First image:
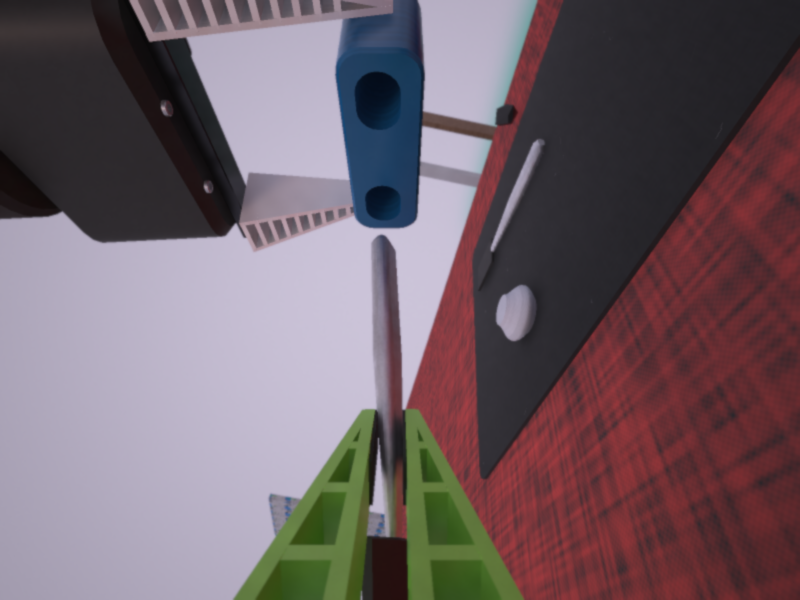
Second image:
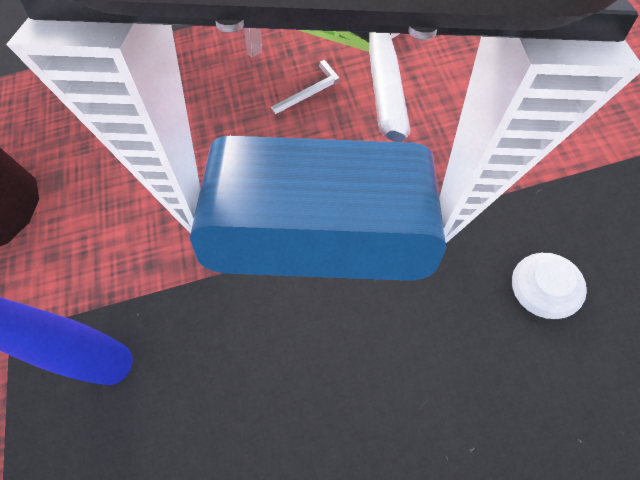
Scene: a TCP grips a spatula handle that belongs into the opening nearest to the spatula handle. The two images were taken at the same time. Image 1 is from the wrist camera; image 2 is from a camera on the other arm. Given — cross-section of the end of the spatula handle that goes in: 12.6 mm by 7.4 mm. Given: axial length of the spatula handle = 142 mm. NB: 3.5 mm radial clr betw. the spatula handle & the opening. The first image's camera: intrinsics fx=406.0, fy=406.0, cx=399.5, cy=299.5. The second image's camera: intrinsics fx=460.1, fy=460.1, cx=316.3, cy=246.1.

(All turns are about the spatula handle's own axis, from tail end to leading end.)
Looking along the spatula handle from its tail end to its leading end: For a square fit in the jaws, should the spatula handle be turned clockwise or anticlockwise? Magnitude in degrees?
Clockwise, 24.3°
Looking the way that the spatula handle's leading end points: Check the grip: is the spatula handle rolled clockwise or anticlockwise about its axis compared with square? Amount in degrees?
Anticlockwise, 24.3°
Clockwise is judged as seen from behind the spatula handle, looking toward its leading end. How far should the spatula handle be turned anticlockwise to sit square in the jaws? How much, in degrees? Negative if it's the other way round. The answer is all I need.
-24.3
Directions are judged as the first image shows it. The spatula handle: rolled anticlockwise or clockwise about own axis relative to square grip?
Anticlockwise
